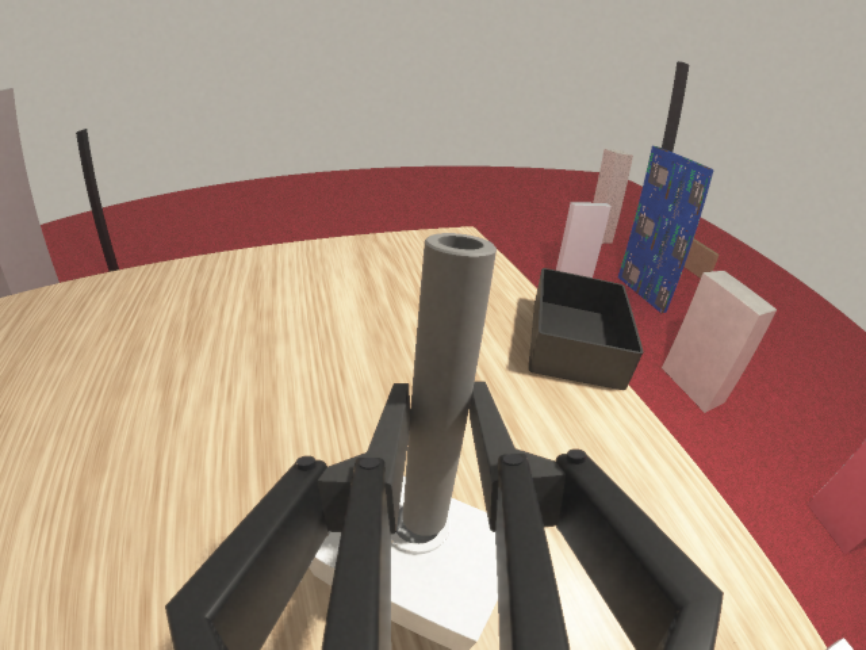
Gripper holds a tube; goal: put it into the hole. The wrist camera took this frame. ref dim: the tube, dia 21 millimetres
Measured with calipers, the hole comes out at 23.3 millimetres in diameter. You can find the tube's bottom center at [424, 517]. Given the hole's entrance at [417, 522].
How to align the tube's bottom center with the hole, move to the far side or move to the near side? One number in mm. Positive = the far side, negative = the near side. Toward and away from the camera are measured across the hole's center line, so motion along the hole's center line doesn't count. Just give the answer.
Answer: -0.7
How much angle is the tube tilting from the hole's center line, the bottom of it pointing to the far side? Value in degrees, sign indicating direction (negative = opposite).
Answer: -7
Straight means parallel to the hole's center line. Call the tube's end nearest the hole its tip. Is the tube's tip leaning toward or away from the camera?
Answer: It's leaning toward the camera.
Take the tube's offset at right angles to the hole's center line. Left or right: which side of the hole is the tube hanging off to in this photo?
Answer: right
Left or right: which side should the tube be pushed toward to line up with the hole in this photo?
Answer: left
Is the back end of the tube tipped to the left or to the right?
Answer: right
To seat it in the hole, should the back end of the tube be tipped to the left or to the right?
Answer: left
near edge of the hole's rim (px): [415, 543]
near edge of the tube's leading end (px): [423, 535]
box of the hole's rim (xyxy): [393, 502, 441, 543]
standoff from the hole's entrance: 4.7 mm
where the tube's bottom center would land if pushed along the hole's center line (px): [424, 521]
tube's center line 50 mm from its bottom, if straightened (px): [430, 458]
